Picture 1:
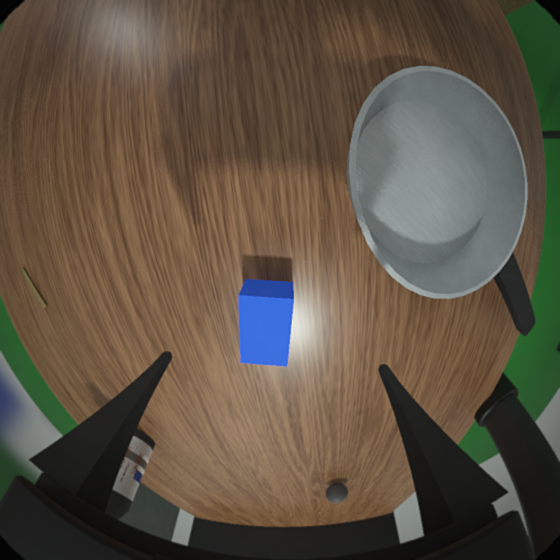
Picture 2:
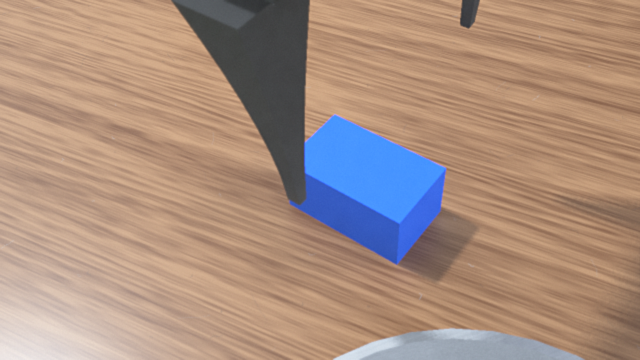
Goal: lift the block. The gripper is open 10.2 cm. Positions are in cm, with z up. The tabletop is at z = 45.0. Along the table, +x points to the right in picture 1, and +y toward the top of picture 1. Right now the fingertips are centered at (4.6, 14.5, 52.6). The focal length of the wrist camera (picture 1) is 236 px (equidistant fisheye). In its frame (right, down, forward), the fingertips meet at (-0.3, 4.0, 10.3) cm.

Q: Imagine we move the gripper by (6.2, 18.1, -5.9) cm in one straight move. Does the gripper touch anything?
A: Yes

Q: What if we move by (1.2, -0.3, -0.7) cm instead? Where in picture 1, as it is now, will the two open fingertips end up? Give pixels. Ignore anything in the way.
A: (199, 353) and (394, 360)

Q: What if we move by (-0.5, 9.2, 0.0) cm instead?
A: (129, 156) and (400, 160)
